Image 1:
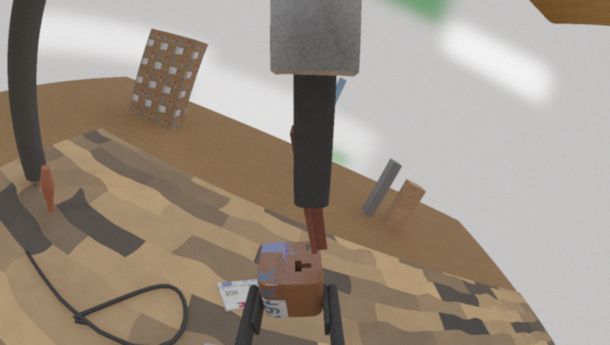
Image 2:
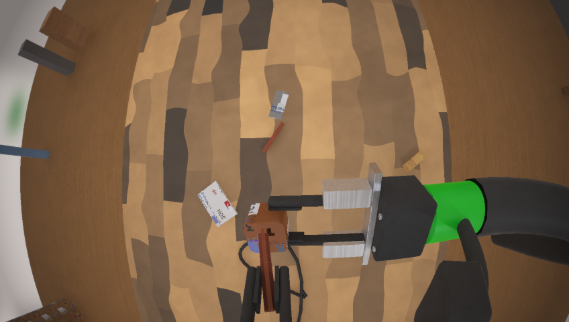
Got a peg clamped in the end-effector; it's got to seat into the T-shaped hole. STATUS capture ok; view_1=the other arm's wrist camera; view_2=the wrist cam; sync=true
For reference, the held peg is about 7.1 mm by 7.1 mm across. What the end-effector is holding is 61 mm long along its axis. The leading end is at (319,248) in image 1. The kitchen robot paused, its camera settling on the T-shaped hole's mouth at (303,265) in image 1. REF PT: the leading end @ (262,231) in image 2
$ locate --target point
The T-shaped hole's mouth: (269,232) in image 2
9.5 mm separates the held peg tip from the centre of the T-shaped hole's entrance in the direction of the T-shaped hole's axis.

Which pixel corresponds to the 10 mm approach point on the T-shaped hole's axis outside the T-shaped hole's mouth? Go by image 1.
(302,251)
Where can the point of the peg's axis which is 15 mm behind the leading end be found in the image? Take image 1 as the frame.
(316,226)
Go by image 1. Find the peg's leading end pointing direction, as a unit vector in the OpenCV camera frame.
[0.14, 0.83, 0.54]
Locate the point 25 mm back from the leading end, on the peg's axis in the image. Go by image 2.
(265,258)
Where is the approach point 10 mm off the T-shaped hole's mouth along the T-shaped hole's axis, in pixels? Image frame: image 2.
(267,240)
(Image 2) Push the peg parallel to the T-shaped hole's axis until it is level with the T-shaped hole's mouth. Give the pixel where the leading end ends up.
(264,223)
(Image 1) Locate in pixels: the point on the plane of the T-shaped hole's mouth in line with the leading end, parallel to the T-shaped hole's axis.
(319,262)
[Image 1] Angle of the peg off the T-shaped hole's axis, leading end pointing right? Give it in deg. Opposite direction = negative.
5
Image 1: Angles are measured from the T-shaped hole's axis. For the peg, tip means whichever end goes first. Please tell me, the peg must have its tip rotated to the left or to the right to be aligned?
To the left.
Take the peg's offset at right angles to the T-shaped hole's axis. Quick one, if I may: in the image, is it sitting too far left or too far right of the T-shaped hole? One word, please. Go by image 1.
right
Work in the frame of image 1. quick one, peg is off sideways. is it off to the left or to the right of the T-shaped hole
to the right
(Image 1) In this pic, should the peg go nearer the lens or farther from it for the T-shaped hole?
Nearer
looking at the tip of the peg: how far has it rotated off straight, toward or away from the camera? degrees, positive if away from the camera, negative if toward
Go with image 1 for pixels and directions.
+10°
